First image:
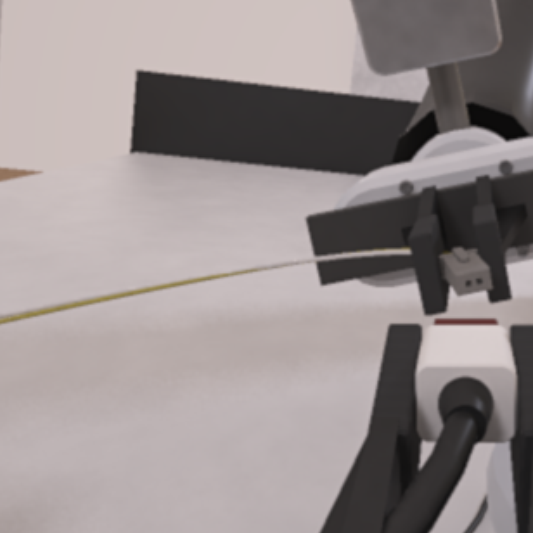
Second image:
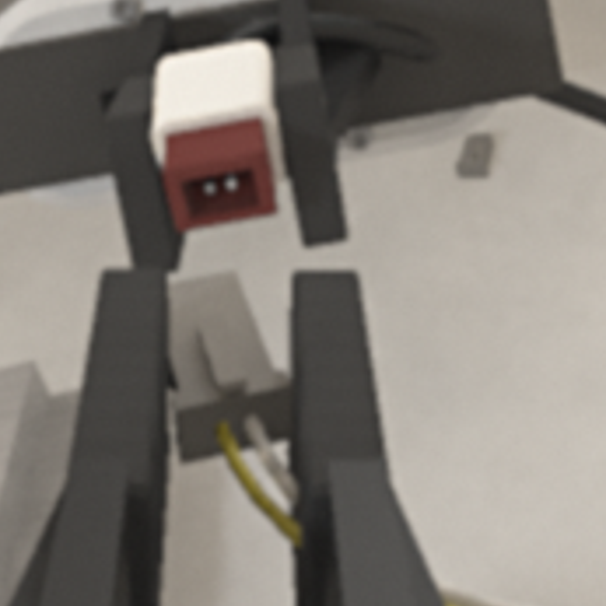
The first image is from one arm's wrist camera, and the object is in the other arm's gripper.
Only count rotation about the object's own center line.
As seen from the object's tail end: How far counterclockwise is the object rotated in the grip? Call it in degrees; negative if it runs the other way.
4
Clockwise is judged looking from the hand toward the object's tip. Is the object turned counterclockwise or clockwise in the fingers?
Counterclockwise
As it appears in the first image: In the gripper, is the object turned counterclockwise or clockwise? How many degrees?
Clockwise, 4 degrees
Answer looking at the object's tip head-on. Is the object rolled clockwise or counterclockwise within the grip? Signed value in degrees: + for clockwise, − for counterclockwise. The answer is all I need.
4
